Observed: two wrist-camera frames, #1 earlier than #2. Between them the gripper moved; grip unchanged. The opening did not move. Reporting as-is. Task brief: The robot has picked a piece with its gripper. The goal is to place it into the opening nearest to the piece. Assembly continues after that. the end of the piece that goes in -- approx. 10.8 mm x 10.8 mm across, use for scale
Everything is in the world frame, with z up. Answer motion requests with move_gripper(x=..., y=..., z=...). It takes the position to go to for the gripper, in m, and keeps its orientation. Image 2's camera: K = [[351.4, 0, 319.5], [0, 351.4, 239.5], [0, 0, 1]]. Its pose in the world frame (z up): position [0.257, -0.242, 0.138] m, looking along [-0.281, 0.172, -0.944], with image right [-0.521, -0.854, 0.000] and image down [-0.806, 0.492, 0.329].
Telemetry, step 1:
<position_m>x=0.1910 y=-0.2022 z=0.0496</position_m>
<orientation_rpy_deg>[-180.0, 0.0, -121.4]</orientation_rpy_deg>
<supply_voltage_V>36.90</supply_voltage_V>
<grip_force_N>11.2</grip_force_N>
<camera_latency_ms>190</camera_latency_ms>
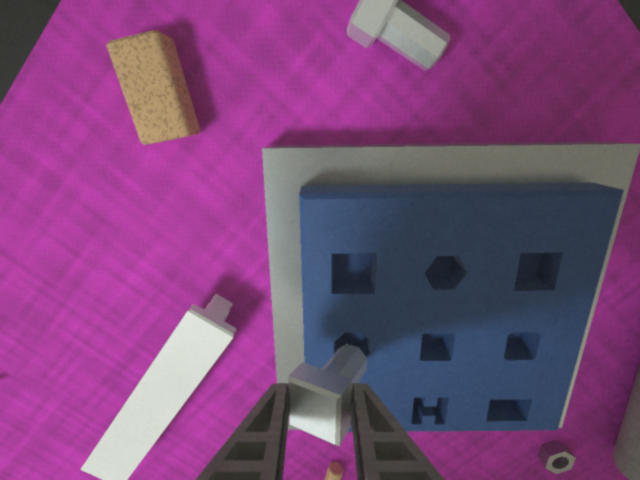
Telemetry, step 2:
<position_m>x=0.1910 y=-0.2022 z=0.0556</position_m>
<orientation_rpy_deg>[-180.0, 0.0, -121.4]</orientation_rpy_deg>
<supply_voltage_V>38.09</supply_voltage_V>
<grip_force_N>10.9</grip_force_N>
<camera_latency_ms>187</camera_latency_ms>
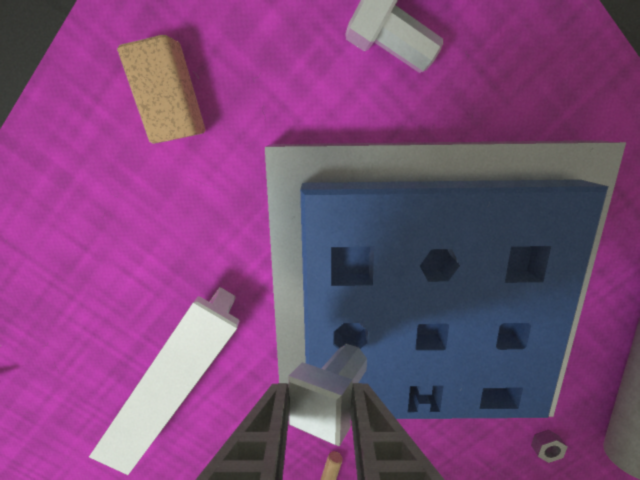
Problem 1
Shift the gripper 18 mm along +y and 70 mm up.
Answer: move_gripper(x=0.1910, y=-0.1842, z=0.1256)

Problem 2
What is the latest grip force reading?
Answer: 10.9 N

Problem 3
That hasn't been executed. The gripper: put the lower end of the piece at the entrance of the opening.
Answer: move_gripper(x=0.1924, y=-0.2031, z=0.0462)
